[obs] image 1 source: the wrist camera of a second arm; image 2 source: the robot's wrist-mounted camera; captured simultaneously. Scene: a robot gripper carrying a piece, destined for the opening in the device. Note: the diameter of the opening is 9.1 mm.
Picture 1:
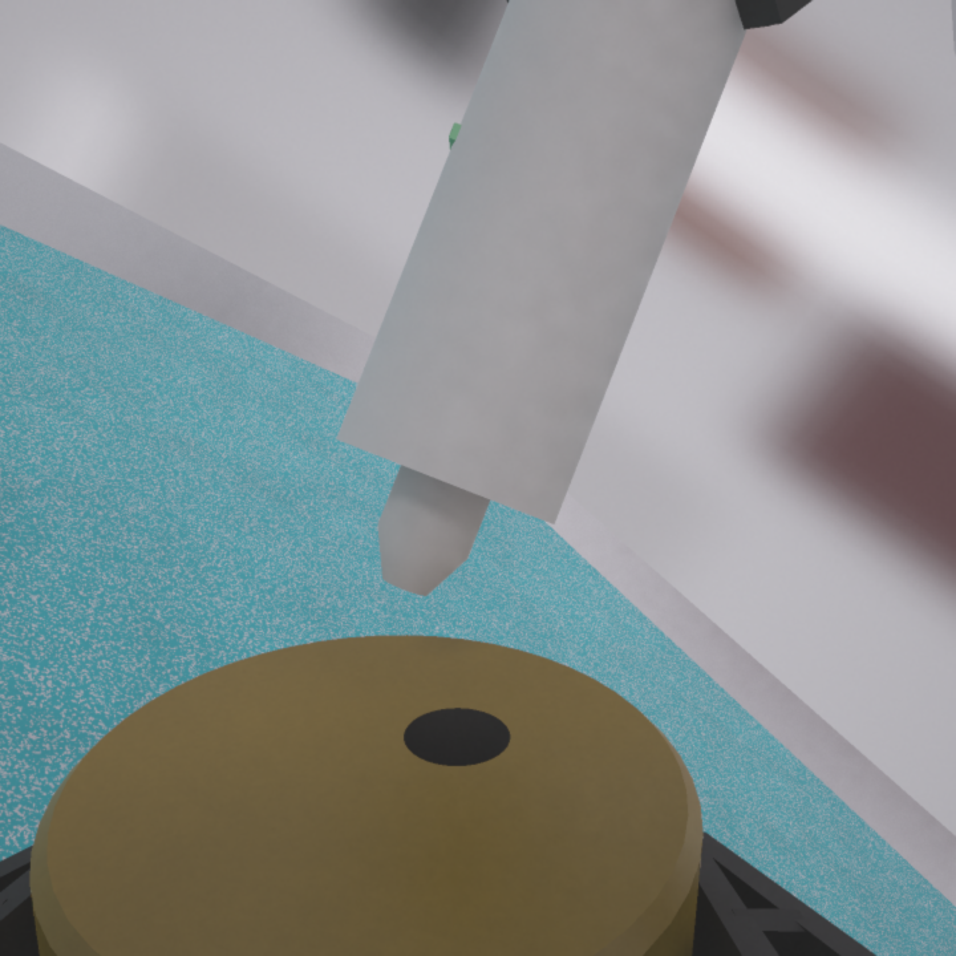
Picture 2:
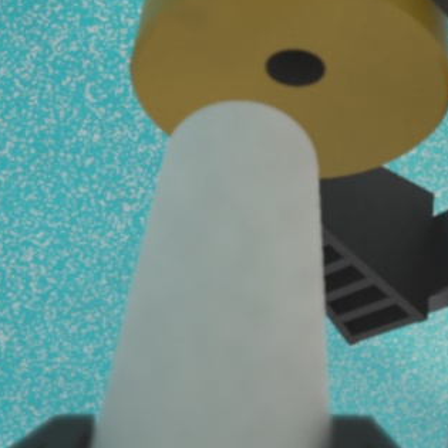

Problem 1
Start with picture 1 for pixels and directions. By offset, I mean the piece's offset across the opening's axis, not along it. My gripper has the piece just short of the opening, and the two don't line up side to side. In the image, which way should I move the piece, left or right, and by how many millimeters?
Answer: Right, 4.5 mm

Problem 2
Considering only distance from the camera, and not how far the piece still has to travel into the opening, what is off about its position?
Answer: It is too far from the camera

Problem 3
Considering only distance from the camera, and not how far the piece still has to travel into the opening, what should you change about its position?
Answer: Move it closer to the camera

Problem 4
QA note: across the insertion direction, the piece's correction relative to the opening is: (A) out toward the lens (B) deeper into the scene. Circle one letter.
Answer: A

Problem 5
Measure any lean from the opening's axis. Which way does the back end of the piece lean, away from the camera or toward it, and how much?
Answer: Away from the camera, 13.9 degrees.

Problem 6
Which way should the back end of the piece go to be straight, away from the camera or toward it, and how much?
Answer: Toward the camera, 13.9 degrees.

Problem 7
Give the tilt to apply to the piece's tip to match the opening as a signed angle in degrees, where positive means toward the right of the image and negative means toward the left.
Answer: +21.5°

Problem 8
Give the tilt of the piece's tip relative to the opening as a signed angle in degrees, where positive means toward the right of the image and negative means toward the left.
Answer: -21.5°
